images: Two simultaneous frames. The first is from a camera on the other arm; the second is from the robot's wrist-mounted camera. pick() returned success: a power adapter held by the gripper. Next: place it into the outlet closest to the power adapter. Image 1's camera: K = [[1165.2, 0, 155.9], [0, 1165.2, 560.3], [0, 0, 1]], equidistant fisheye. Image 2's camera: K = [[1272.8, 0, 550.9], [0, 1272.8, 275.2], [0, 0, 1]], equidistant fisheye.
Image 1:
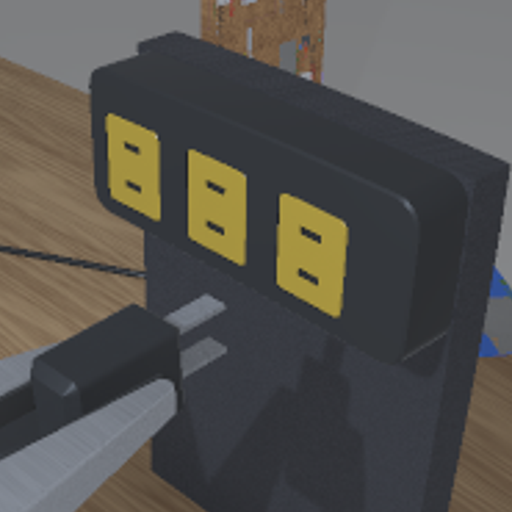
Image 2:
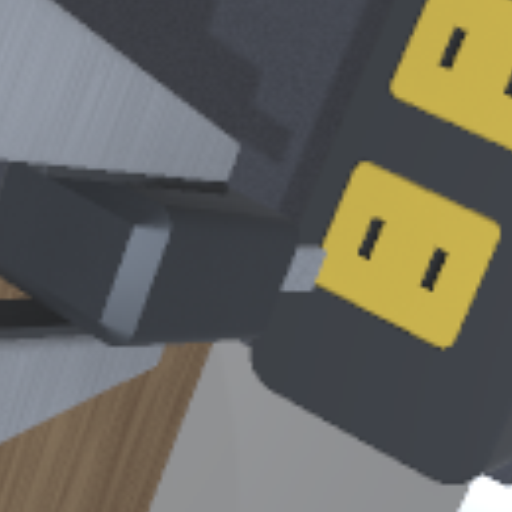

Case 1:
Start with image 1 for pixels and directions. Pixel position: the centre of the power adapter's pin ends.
x=217, y=322
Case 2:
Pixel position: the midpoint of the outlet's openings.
x=309, y=256
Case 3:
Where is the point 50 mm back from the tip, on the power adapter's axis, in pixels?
x=54, y=418
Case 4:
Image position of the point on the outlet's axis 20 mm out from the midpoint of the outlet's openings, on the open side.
x=254, y=283
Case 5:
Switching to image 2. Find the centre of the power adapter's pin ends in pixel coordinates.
x=282, y=251
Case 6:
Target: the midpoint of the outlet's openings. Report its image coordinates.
x=402, y=253
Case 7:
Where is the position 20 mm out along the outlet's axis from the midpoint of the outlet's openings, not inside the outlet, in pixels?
x=352, y=252
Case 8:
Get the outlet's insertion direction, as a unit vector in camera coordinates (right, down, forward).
[0.27, -0.01, 0.96]
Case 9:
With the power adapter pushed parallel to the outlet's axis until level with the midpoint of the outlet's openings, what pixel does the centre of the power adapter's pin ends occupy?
x=376, y=254
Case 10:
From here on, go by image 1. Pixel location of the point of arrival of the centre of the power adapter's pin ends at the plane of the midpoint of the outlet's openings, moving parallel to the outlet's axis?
x=314, y=272
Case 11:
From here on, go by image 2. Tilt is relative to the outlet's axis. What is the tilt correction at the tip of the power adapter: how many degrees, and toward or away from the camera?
3° away from the camera
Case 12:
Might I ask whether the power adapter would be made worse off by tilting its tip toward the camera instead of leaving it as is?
Yes
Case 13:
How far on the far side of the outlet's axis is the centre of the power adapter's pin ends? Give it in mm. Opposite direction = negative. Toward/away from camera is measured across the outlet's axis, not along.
+5
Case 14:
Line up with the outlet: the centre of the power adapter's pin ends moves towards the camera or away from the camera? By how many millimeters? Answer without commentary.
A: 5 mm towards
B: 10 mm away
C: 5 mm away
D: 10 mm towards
A
